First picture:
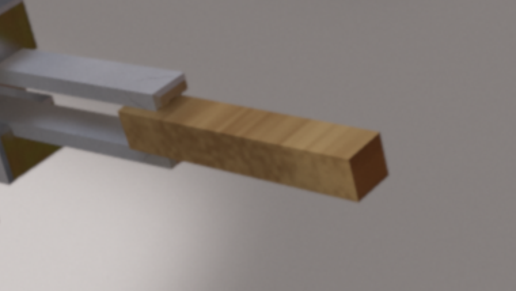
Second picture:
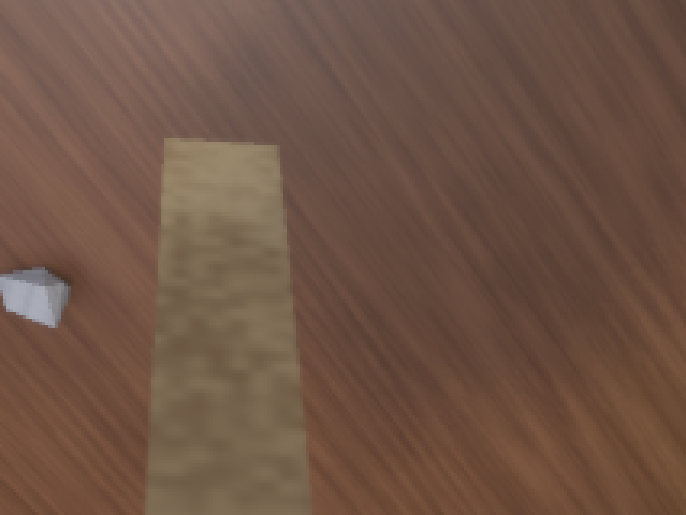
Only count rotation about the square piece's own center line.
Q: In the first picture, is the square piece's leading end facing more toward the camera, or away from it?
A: toward

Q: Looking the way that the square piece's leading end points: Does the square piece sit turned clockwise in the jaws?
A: yes

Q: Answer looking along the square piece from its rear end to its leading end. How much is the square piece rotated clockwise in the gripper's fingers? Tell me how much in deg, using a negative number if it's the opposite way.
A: +4
